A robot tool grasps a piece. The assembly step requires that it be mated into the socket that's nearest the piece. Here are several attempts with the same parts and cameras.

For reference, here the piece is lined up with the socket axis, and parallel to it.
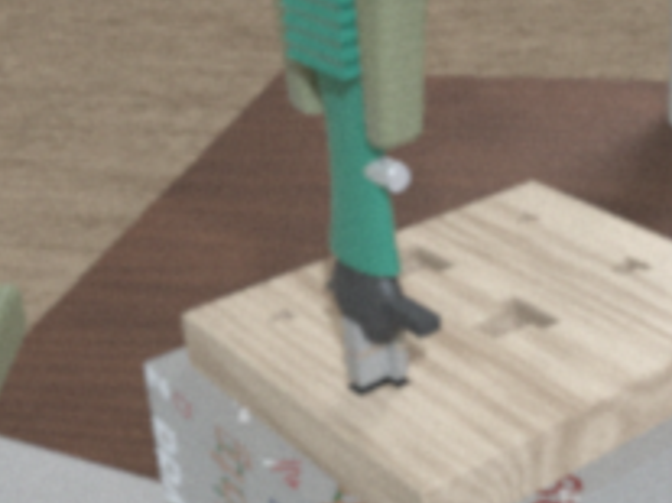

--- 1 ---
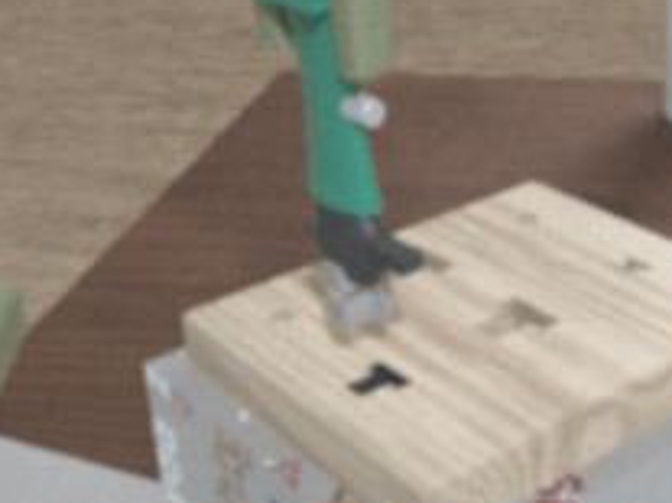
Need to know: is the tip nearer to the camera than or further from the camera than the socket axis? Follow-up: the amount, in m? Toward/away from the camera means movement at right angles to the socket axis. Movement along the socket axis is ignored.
Further, 0.0006 m
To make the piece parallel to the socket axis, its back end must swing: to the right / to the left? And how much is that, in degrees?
Right, 2 degrees
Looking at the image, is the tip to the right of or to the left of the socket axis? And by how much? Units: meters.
Left, 0.0014 m
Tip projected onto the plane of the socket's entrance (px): (365, 380)

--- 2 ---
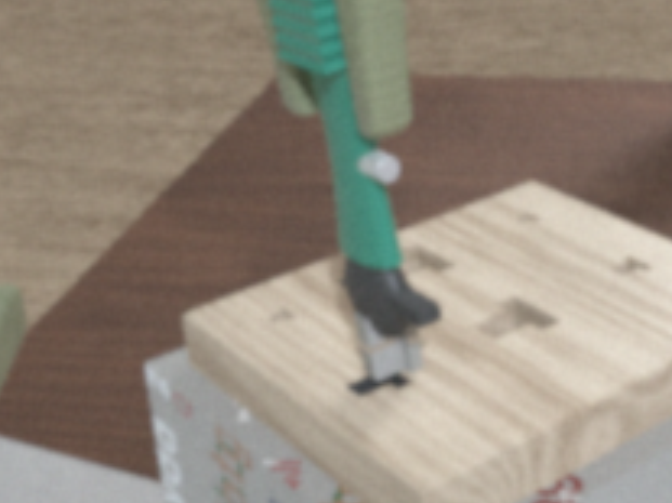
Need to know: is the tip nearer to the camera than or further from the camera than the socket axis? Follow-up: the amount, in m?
Further, 0.0024 m
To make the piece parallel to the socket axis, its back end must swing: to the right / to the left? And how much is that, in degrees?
Right, 5 degrees
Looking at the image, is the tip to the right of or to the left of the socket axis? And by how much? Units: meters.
Right, 0.0026 m
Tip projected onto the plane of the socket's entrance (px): (391, 371)

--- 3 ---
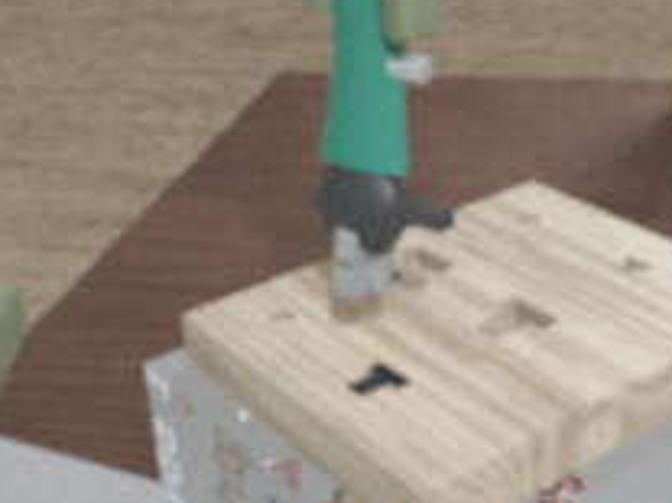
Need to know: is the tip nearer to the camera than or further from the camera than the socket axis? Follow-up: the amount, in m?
Further, 0.0036 m
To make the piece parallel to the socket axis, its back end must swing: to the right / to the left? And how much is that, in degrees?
Left, 7 degrees
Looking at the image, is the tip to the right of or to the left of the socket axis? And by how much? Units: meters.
Left, 0.0015 m
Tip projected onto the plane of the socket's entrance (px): (363, 369)

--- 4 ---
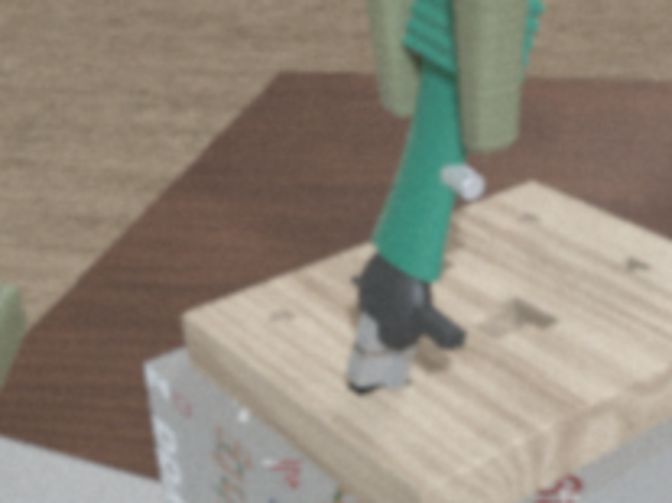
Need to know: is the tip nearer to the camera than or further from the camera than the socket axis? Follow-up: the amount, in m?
Nearer, 0.0022 m
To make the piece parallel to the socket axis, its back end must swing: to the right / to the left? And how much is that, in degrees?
Left, 19 degrees
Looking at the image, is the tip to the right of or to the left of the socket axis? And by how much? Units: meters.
Left, 0.0006 m
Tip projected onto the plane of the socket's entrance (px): (371, 389)

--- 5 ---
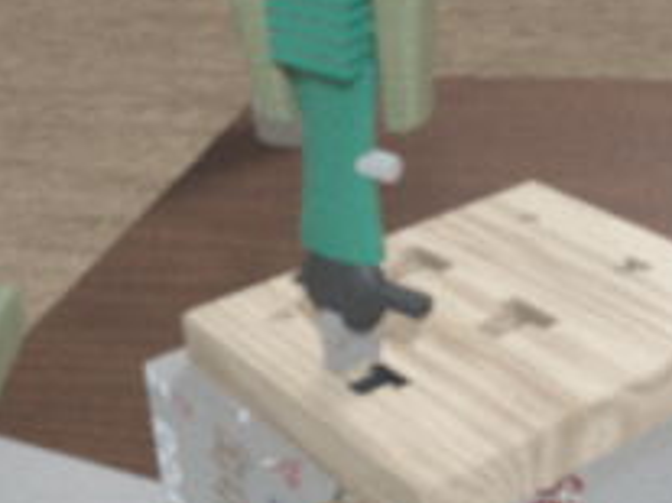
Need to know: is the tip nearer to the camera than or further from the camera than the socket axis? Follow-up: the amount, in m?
Further, 0.0054 m
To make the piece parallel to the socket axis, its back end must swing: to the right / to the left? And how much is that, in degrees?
Left, 2 degrees
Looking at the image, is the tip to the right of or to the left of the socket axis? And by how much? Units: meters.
Left, 0.0037 m
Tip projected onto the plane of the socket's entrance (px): (348, 365)

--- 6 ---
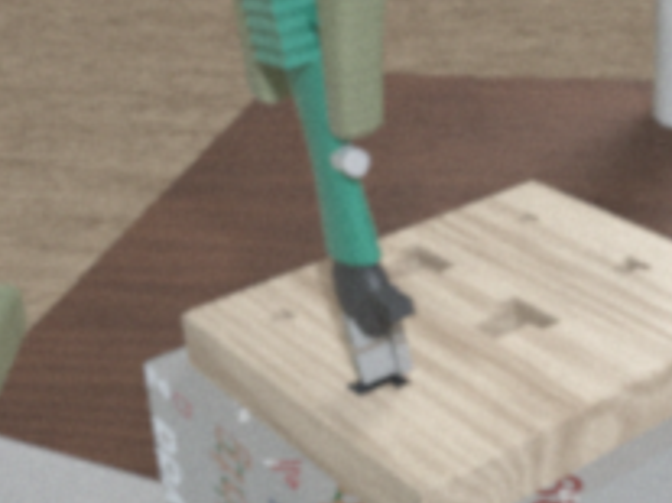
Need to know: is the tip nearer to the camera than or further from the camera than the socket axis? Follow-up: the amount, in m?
Further, 0.0013 m
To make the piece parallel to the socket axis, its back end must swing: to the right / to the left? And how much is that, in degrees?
Right, 8 degrees
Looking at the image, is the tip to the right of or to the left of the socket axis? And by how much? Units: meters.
Right, 0.0012 m
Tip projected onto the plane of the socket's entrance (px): (382, 376)

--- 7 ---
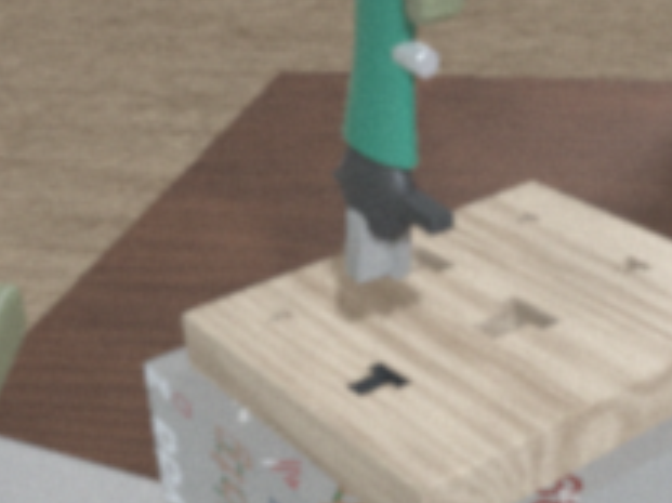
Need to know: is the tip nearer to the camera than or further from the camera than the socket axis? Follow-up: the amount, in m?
Nearer, 0.0032 m
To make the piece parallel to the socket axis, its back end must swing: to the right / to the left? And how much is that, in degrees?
Left, 6 degrees
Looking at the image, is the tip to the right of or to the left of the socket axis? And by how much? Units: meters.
Right, 0.0010 m
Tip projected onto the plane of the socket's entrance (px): (382, 392)
